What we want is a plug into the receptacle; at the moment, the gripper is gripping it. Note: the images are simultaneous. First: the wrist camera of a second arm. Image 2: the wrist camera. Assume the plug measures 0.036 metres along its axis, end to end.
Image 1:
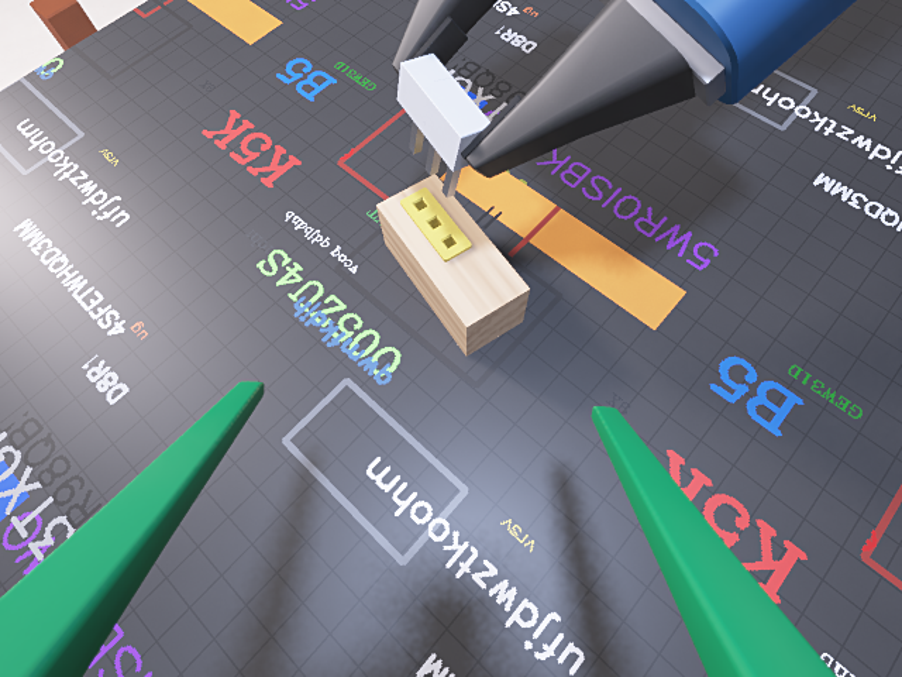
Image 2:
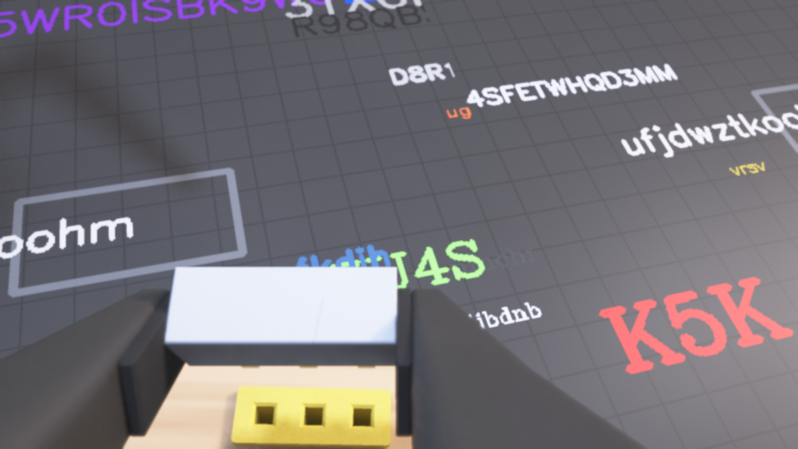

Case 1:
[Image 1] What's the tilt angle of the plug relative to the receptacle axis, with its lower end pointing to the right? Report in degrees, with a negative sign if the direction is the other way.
-11
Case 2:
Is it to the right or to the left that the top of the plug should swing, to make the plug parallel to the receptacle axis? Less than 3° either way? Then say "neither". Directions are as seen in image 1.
Left
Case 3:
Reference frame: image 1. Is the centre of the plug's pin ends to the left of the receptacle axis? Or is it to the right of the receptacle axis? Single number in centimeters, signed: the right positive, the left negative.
0.03
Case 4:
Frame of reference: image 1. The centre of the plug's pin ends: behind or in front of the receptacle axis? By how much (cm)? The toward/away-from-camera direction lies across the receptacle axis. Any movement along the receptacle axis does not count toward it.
Behind, 0.02 cm
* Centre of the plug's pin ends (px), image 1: (431, 170)
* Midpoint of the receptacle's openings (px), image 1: (435, 222)
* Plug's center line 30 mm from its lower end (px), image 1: (443, 108)
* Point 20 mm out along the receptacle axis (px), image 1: (432, 192)
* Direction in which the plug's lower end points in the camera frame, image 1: [-0.16, 0.44, 0.89]
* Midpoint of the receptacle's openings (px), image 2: (313, 415)
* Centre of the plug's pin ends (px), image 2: (309, 359)
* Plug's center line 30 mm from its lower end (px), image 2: (288, 315)
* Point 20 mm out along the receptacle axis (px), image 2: (311, 382)
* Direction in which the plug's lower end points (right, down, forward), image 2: [0.00, 0.44, 0.90]
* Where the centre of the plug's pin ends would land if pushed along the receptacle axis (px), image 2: (313, 416)
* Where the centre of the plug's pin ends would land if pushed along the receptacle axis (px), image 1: (435, 221)
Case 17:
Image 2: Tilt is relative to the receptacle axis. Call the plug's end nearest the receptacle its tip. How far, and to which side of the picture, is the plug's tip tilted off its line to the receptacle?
6° to the right
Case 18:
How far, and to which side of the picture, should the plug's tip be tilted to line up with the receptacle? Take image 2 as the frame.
6° to the left
